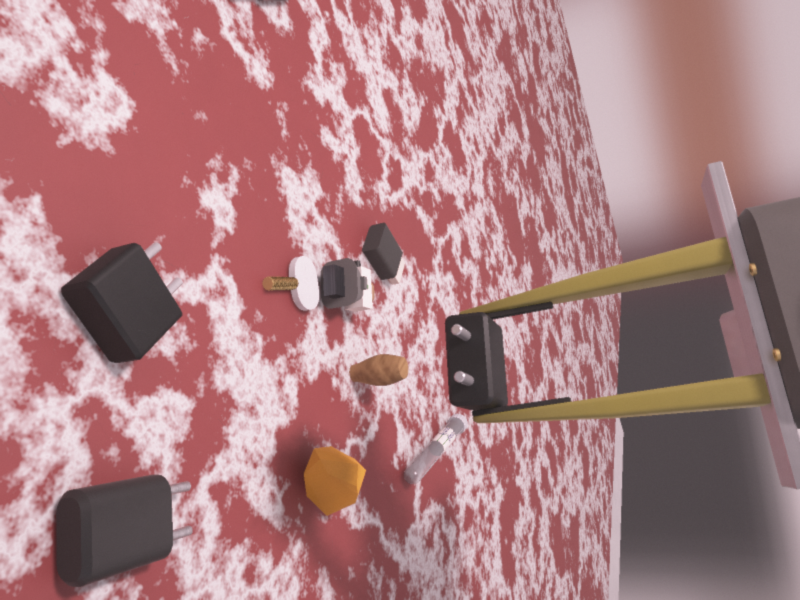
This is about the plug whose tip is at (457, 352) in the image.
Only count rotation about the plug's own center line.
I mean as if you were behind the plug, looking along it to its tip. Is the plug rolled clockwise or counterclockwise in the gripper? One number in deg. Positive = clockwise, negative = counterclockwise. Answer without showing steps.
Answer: -5

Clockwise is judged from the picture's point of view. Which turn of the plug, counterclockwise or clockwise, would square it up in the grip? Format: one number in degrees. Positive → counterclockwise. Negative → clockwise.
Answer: 5

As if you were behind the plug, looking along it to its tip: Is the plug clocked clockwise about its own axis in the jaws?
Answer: no
